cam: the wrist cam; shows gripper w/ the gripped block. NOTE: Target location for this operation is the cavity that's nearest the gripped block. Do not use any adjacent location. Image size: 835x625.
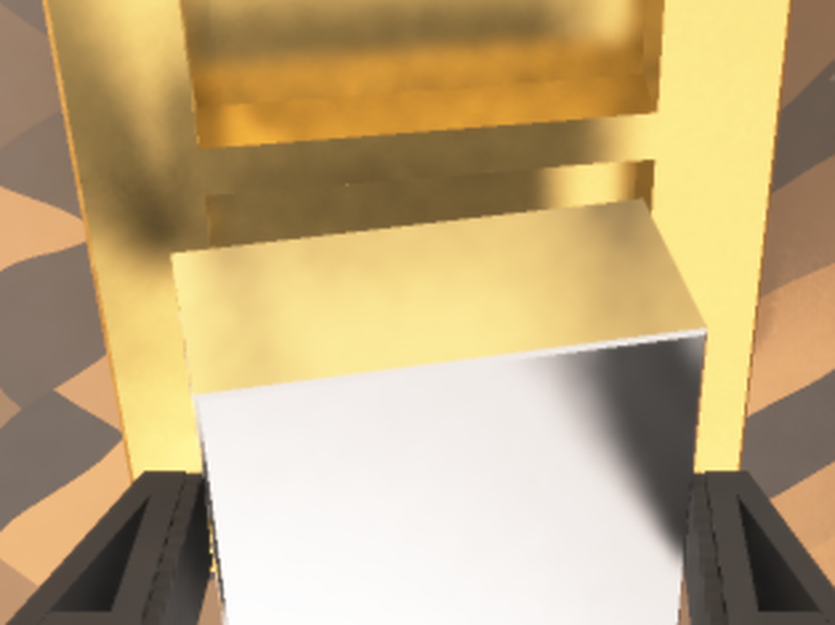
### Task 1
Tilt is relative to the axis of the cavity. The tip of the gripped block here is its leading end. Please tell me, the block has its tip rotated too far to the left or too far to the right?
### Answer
Too far to the left.
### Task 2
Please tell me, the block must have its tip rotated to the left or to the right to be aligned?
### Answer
To the right.
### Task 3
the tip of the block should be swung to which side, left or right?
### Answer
right
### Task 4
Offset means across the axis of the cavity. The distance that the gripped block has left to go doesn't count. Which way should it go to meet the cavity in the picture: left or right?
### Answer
Right
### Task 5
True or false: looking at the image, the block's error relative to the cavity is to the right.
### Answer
False
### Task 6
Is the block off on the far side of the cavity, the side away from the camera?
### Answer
No
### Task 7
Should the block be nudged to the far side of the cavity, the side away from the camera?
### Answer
Yes
